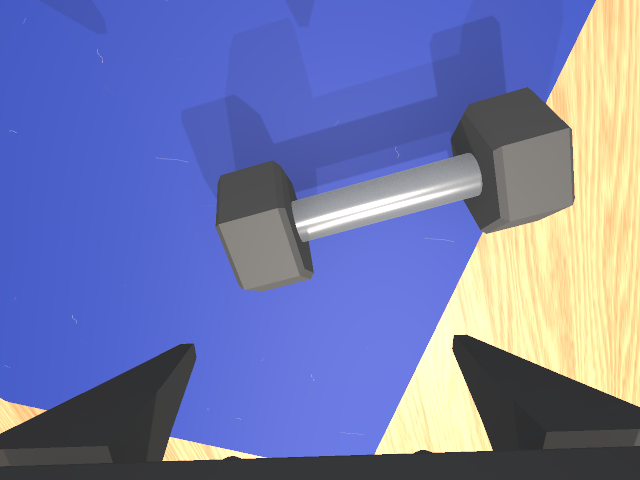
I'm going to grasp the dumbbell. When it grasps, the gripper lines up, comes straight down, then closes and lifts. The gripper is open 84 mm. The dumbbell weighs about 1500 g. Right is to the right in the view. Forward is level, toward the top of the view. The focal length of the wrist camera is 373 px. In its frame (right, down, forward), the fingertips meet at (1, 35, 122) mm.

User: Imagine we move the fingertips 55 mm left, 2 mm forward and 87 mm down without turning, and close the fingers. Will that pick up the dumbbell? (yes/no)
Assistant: no
